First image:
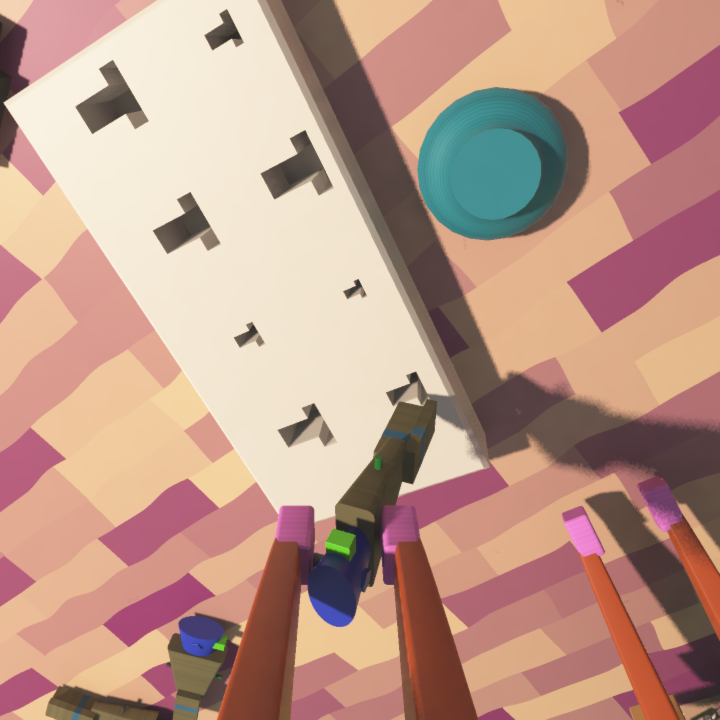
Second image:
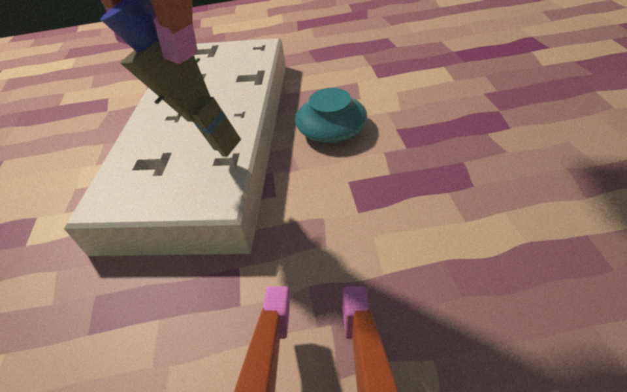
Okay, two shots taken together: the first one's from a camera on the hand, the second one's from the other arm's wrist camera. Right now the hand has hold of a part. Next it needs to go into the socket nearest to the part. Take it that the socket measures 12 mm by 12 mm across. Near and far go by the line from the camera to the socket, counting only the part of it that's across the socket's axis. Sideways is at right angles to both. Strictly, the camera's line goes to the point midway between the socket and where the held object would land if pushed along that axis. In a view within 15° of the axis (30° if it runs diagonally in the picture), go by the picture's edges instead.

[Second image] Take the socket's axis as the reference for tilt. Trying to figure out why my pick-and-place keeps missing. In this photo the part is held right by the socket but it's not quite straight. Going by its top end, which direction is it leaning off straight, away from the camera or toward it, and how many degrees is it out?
Away from the camera, 6.5°
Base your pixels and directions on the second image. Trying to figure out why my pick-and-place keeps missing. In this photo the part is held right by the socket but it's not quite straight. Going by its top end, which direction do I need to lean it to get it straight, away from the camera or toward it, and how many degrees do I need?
Toward the camera, 6.5°
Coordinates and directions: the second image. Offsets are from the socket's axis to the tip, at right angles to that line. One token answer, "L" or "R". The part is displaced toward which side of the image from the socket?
R
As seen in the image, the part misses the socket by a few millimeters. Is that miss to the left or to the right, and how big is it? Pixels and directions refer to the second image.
To the right, 2.2 mm
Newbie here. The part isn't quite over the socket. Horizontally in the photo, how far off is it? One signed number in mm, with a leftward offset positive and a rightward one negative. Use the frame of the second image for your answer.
-2.2 mm
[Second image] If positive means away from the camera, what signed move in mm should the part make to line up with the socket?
+3.1 mm
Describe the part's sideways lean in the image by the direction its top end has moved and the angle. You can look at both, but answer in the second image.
Left, 14.9°
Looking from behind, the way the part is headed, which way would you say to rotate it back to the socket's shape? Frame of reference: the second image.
Counterclockwise.
